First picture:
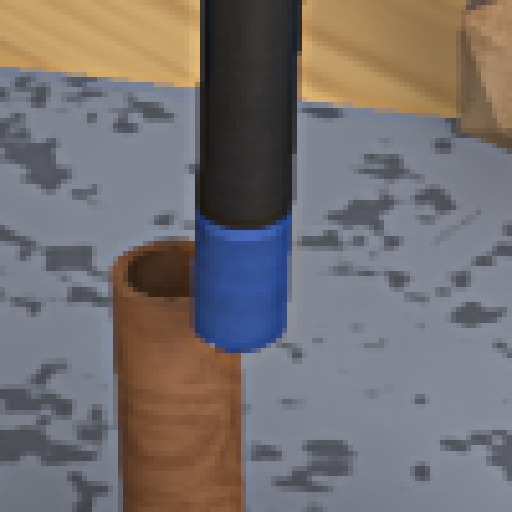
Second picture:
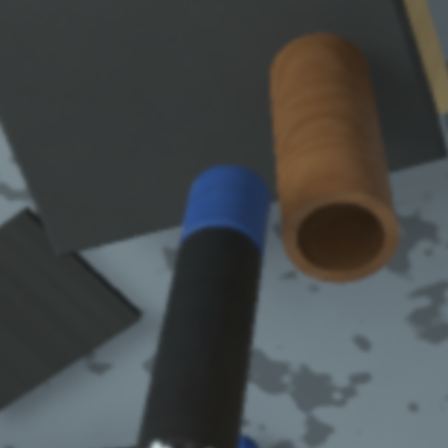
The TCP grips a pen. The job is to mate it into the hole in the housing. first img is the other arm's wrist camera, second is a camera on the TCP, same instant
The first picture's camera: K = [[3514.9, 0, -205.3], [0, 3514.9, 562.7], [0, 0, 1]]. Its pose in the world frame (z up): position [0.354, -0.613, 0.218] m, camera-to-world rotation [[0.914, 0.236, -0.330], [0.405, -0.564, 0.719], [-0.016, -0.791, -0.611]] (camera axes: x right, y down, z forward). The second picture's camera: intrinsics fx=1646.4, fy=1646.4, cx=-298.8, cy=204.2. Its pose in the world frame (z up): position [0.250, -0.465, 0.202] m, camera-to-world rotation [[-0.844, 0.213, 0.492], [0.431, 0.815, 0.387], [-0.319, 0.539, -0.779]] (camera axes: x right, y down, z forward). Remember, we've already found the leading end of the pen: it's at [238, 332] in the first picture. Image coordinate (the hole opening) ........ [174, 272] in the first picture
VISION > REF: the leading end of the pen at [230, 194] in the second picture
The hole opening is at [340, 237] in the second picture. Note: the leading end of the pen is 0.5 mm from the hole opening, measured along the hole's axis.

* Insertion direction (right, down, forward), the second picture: [0.25, -0.52, 0.82]

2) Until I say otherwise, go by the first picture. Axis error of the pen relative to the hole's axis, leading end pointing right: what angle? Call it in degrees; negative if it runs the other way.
-3

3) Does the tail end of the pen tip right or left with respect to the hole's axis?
Right

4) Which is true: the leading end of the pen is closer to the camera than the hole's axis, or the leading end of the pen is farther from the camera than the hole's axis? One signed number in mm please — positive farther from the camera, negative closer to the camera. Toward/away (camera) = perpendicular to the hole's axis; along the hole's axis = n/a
-10.7

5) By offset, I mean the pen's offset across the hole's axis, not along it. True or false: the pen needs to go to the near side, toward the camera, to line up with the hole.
False
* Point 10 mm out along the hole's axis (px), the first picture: [170, 170]
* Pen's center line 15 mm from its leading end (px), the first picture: [244, 183]
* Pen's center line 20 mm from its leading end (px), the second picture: [212, 298]

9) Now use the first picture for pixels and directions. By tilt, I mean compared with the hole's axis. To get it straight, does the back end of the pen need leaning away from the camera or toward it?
Away from the camera

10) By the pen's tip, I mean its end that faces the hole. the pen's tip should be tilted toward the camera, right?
yes
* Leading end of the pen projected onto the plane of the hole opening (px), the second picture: [230, 192]
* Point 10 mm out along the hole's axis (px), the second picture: [347, 293]
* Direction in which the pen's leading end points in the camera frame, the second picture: [0.34, -0.48, 0.81]
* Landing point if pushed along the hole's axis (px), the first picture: [238, 336]
